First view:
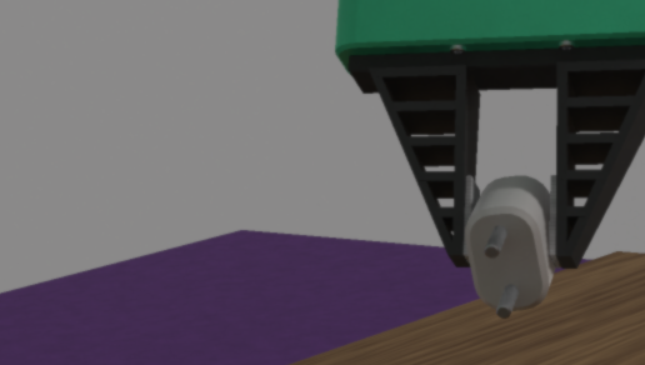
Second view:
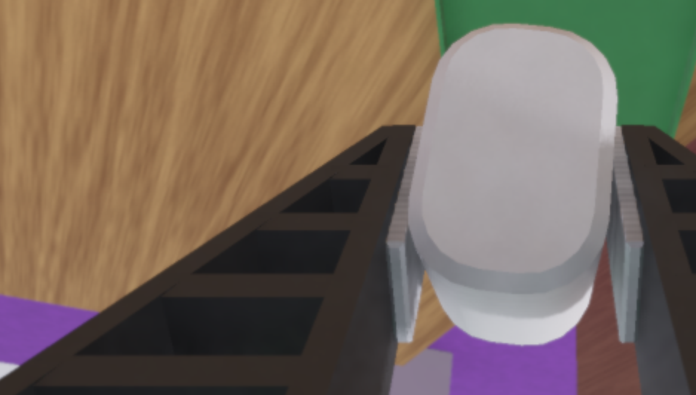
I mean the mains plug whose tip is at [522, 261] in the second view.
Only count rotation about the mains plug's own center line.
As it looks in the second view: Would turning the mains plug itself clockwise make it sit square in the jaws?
no

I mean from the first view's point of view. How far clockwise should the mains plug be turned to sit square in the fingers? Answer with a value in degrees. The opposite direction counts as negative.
6

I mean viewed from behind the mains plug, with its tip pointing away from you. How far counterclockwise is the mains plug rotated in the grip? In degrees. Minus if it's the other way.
-6

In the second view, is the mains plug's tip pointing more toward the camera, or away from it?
away
